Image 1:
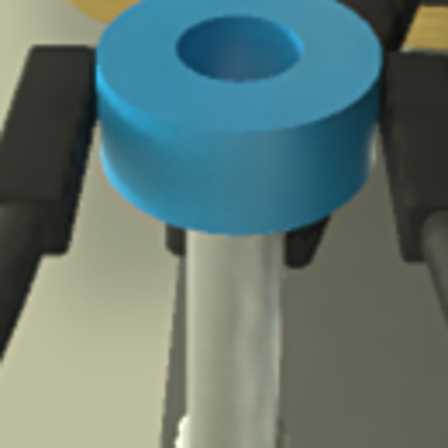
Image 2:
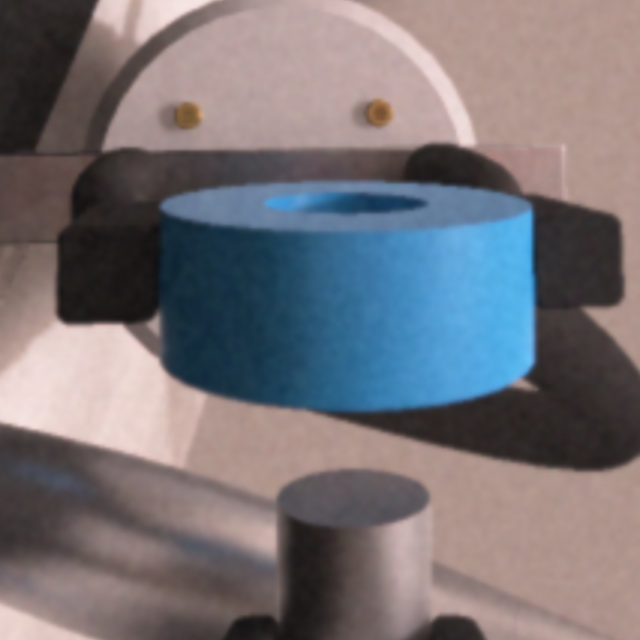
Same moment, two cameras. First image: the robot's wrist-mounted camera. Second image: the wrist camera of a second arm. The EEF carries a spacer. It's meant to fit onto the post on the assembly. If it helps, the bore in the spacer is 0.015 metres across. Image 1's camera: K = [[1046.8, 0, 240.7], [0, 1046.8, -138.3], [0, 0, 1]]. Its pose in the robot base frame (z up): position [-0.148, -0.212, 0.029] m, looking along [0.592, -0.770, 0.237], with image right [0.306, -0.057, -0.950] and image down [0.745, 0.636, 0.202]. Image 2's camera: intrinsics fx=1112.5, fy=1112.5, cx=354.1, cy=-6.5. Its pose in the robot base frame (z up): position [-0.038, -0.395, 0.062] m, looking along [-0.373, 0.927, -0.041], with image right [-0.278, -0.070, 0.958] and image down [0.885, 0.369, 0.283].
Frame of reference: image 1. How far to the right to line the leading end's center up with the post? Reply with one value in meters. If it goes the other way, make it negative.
0.0000
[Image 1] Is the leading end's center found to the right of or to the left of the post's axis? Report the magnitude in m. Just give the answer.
0.0000 m
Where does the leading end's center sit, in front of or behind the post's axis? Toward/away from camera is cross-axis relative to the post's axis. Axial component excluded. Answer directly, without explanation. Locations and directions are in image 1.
in front
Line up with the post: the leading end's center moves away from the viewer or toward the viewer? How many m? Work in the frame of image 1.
away, 0.0052 m
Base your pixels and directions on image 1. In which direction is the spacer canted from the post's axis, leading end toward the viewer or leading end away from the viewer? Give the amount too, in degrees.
toward, 1°
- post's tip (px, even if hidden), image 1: (237, 185)
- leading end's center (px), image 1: (237, 143)
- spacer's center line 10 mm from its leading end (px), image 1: (238, 73)
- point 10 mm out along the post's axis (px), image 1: (238, 121)
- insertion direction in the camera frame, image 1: [-0.02, 0.93, 0.37]
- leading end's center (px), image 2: (346, 353)
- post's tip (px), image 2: (353, 496)
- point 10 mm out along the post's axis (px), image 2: (352, 376)
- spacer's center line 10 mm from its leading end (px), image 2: (346, 242)
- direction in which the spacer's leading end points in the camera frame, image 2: [0.00, 1.00, -0.06]
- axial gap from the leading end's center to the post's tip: 0.0107 m
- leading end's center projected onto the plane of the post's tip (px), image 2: (347, 474)
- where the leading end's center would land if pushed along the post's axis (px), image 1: (236, 212)
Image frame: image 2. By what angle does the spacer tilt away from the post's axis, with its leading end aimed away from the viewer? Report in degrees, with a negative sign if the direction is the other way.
1
